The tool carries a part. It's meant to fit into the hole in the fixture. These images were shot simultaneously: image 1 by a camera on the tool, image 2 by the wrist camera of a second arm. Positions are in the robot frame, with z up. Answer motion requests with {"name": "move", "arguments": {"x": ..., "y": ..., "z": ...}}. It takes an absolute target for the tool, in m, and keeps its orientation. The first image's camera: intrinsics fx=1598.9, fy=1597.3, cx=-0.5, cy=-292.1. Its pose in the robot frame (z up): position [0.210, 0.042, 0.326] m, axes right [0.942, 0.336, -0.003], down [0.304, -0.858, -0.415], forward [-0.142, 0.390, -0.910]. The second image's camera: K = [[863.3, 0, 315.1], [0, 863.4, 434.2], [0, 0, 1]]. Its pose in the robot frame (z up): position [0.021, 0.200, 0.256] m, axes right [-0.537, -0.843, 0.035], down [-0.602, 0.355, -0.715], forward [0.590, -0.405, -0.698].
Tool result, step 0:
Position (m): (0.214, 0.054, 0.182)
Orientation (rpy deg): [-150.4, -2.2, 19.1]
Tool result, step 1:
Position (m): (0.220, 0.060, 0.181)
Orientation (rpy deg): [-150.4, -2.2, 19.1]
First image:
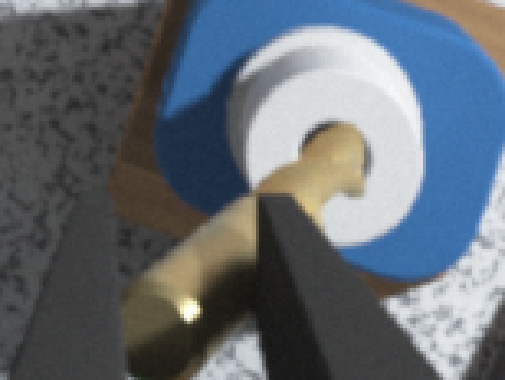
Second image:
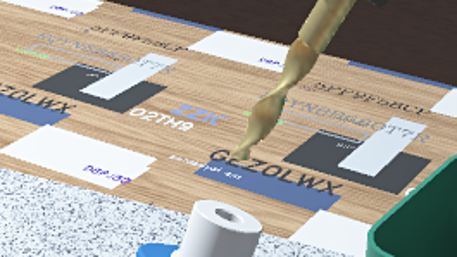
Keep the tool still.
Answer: {"name": "move", "arguments": {"x": 0.220, "y": 0.060, "z": 0.181}}
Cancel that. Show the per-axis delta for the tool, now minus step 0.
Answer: (0.006, 0.006, -0.001)
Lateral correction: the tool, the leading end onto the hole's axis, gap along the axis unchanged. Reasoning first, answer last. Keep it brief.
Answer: Now at (0.220, 0.060, 0.181)
Move by (0.001, -0.004, -0.002)
x: 0.220 + 0.001 = 0.221
y: 0.060 - 0.004 = 0.056
z: 0.181 - 0.002 = 0.179
Answer: {"name": "move", "arguments": {"x": 0.221, "y": 0.056, "z": 0.179}}
